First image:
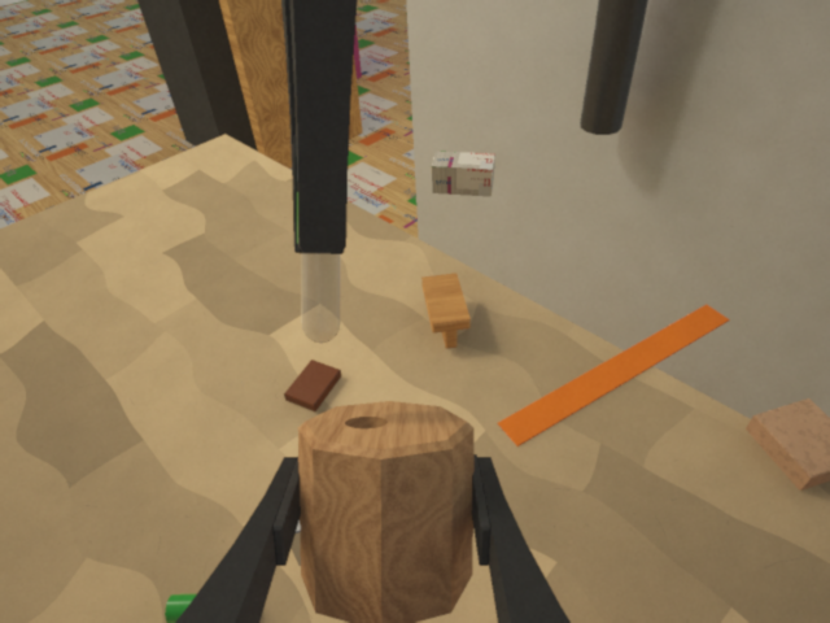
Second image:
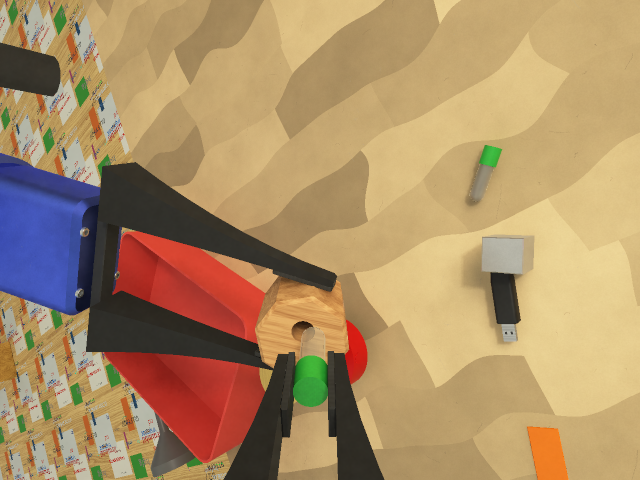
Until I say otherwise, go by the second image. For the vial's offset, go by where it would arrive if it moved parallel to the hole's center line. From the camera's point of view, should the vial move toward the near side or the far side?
Toward the far side.

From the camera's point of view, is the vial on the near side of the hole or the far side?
The near side.

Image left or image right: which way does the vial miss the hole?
Image right

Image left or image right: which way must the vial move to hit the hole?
Image left
